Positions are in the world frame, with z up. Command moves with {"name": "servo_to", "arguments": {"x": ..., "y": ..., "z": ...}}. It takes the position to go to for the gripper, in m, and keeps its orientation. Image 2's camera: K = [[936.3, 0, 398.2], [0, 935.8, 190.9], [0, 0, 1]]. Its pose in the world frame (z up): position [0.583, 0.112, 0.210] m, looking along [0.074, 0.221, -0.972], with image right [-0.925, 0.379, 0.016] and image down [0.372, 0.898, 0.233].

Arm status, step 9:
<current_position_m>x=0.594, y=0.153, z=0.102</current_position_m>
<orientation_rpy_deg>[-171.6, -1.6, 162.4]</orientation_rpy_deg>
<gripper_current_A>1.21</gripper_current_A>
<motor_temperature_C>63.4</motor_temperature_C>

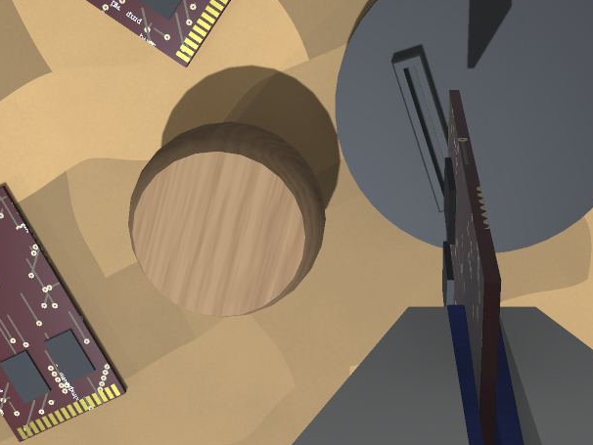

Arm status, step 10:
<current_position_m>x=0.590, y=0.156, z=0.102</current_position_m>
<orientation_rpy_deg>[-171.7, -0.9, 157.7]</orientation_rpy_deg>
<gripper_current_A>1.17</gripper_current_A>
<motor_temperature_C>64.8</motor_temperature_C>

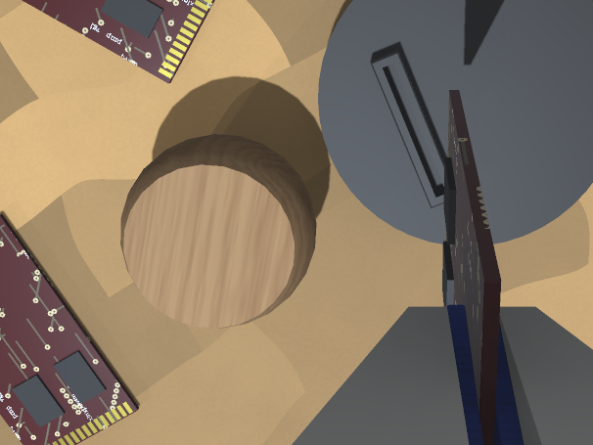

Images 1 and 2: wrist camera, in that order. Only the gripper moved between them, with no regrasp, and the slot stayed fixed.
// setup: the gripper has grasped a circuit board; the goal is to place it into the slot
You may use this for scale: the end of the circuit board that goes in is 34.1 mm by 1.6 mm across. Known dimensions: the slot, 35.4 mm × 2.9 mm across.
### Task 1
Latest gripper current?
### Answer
1.17 A

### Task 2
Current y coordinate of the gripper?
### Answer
0.156 m

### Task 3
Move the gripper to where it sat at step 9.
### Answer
{"name": "servo_to", "arguments": {"x": 0.594, "y": 0.153, "z": 0.102}}
